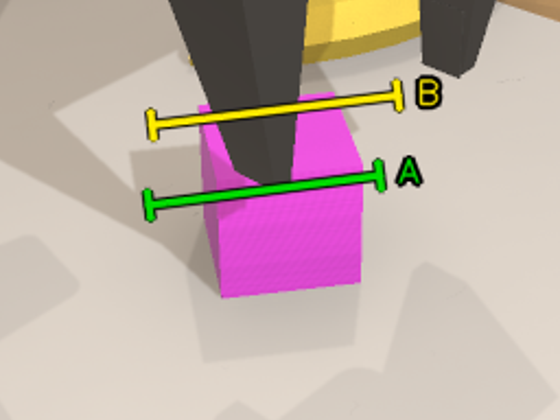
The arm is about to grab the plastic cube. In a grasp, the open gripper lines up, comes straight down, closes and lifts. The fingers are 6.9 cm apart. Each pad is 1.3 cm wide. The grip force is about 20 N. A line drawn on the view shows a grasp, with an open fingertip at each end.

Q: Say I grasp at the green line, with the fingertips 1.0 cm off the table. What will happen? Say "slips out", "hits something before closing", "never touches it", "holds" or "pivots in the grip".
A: holds
